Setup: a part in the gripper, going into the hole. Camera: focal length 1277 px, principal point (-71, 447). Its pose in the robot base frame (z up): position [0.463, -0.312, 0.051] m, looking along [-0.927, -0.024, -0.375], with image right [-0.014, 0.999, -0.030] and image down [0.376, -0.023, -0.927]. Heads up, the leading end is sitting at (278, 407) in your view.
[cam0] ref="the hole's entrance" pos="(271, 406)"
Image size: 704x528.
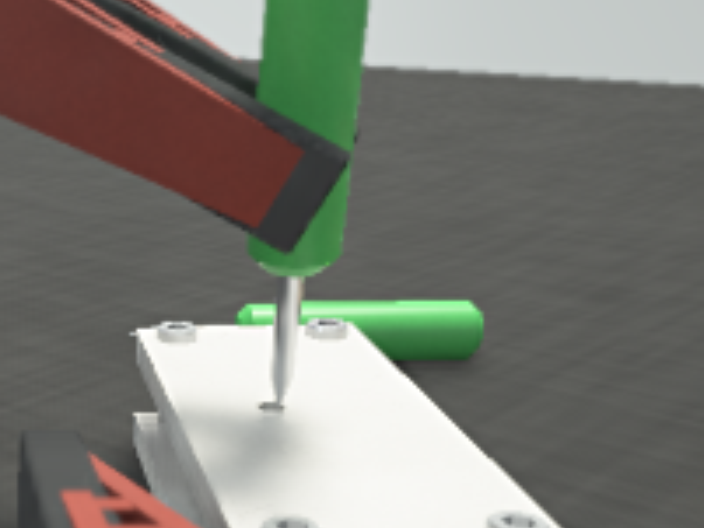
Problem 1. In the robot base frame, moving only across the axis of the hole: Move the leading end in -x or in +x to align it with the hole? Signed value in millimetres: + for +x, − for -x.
-0.7

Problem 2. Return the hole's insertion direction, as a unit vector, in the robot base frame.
[0.00, 0.00, -1.00]

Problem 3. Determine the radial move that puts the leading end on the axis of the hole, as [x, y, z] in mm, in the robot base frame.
[-0.7, -0.8, 0.0]

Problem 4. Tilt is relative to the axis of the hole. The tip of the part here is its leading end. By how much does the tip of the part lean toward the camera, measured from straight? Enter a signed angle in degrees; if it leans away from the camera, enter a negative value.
-9°

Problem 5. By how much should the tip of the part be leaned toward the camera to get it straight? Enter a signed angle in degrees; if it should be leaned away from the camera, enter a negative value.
9°
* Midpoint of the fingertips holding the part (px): (326, 189)
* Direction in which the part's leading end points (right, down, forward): [0.06, 0.85, 0.52]
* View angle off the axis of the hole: 70 degrees
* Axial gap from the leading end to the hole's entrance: 0.2 mm
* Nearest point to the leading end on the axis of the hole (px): (271, 405)
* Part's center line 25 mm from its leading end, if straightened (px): (293, 221)
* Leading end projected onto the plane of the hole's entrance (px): (278, 408)
